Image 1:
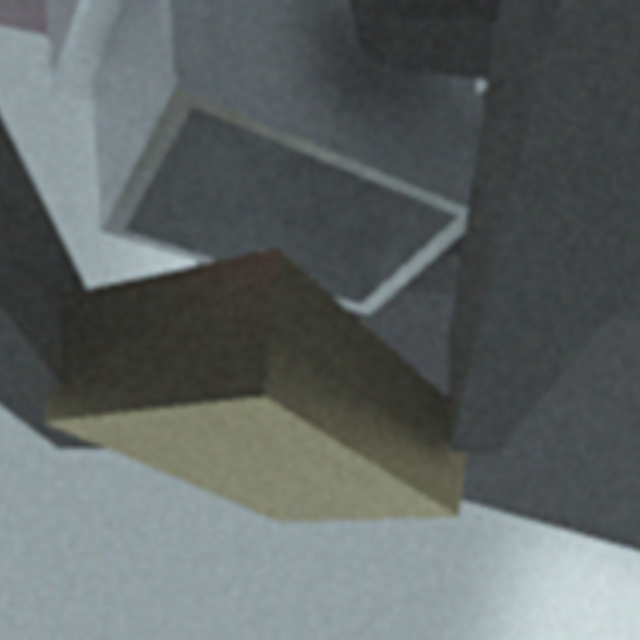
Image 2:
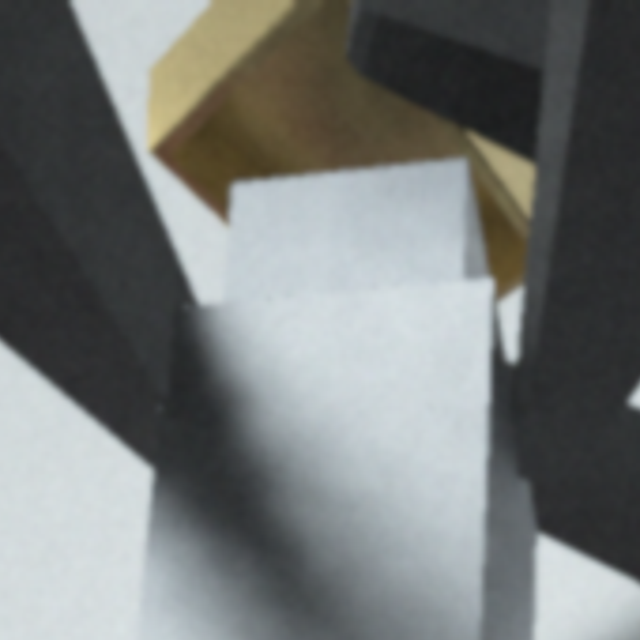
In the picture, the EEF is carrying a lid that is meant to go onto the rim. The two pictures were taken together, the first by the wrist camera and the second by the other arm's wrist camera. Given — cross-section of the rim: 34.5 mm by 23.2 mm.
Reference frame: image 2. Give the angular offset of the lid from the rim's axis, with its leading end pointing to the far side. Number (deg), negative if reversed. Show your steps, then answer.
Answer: Leading end at (368,212)
10 mm back along its center line: (364,148)
If it were straight, that would be at (373,139)
The difference has a component of 10.0 px to the far side
At about 7.86 px/mm, that's 10.0 / 7.86 = 1.3 mm
Its tail end leans asin(1.3 / 10) = 7° that way, so its leading end points to the near side
Answer: -7
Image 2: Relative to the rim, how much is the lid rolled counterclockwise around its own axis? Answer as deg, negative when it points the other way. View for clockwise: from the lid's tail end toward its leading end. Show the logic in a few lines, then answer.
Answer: Across its leading end, its midline runs from (283,281) to (466,133)
Matched to the rim, that would run from (252,237) to (488,187)
So it's rolled about 27° clockwise
Answer: -27
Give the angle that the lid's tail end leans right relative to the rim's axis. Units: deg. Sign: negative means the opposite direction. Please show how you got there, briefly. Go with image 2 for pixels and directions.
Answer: Leading end at (368,212)
10 mm back along its center line: (364,148)
If it were straight, that would be at (373,139)
The difference has a component of 8.3 px left
At about 8.63 px/mm, that's 8.3 / 8.63 = 1.0 mm
Its tail end leans asin(1.0 / 10) = 6° that way, so its leading end points right
Answer: -6
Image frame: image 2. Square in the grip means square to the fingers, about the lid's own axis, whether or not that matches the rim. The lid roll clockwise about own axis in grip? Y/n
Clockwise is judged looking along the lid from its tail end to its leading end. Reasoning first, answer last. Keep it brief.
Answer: Across its leading end, its midline runs from (283,281) to (466,133)
Square in the fingers, that would run from (336,312) to (408,88)
So it's rolled about 31° counterclockwise
Answer: No
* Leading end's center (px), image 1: (284,360)
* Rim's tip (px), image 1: (291,223)
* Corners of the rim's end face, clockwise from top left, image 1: (175,86), (482,215), (369,314), (100,231)
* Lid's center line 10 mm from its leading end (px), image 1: (276,451)
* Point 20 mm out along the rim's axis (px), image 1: (301,410)
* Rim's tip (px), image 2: (391,310)
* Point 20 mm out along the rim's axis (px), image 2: (399,159)
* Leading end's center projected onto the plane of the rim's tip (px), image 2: (362,312)
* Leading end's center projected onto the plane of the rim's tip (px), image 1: (278,240)
